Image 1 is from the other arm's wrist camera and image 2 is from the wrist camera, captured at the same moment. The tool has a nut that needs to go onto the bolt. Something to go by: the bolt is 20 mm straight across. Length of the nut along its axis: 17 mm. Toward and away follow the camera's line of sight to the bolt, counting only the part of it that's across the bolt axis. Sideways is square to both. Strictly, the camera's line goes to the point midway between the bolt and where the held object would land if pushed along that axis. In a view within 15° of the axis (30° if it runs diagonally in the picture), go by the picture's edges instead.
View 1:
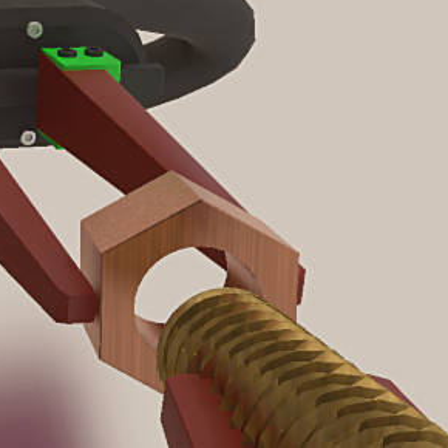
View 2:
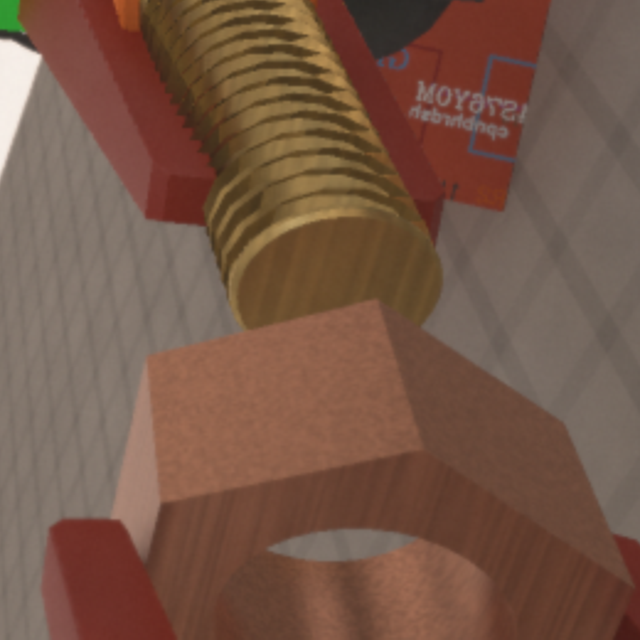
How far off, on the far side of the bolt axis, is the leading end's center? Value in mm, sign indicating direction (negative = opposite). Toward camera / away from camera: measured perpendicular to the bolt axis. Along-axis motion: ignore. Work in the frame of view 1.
5.8

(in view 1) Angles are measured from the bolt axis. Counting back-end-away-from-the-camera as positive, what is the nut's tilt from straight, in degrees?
2.9 degrees

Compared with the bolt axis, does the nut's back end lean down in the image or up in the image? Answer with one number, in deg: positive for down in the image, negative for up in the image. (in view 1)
-6.1

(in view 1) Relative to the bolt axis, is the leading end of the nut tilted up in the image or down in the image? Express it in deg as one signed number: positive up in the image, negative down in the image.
-6.1
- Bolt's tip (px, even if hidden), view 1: x=220, y=351
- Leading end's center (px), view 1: x=198, y=307
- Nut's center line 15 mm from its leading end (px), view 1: x=171, y=273
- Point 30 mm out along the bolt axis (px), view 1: x=142, y=279
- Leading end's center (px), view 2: x=324, y=469
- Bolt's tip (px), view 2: x=336, y=292
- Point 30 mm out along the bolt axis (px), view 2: x=441, y=547
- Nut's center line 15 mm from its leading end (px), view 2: x=356, y=612
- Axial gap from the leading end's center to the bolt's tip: 21.1 mm
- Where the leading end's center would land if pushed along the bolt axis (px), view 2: x=265, y=301
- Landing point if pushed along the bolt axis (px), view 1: x=262, y=362
